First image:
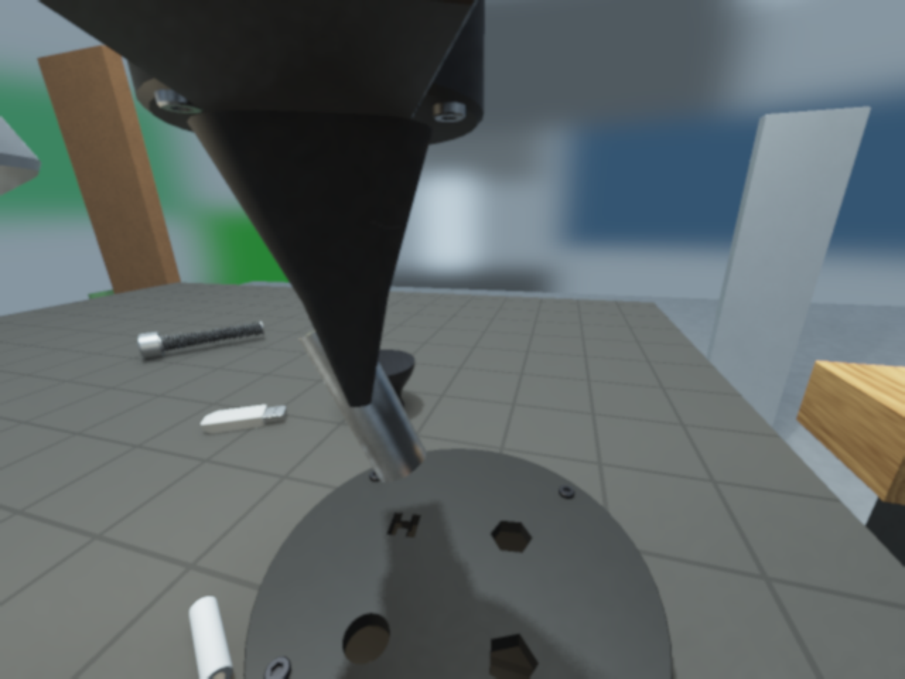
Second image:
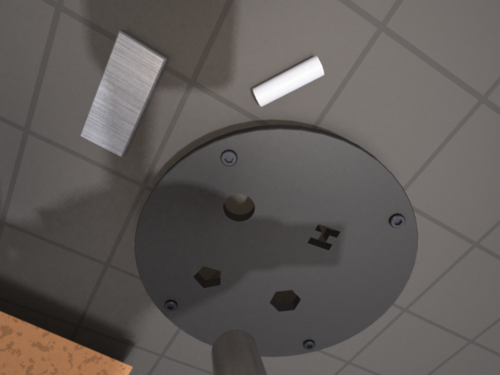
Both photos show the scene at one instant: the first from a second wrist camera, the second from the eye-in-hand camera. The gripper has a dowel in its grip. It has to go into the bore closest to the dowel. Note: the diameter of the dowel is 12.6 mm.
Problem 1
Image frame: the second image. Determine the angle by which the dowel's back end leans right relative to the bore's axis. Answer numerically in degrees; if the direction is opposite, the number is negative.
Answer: +9
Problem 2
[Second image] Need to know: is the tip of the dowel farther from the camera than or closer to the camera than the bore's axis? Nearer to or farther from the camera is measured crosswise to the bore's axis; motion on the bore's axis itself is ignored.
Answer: Farther
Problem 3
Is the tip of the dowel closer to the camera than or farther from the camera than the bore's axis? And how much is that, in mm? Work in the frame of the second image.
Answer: Farther, 14 mm
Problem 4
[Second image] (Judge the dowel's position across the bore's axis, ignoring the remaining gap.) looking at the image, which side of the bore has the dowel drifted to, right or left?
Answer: right
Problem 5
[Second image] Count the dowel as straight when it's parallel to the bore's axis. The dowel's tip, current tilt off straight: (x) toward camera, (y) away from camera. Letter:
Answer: y
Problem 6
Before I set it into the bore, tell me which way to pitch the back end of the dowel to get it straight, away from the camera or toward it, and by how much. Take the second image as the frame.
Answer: Away from the camera by 23°
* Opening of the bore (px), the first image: (366, 637)
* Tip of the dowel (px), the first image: (402, 463)
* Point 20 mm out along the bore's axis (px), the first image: (358, 585)
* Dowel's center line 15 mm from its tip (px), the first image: (373, 410)
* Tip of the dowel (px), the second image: (234, 351)
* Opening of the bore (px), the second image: (239, 207)
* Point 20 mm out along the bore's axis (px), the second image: (236, 236)
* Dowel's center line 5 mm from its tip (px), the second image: (236, 363)
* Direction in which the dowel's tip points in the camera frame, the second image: [-0.18, -0.06, 0.98]
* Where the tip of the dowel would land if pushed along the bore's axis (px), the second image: (241, 235)
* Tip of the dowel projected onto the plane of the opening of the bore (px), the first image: (414, 622)
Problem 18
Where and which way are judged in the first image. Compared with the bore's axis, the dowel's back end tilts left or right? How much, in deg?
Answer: Left, 21°
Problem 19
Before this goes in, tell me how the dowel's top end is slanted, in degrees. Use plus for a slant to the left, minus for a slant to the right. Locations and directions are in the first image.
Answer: +21°
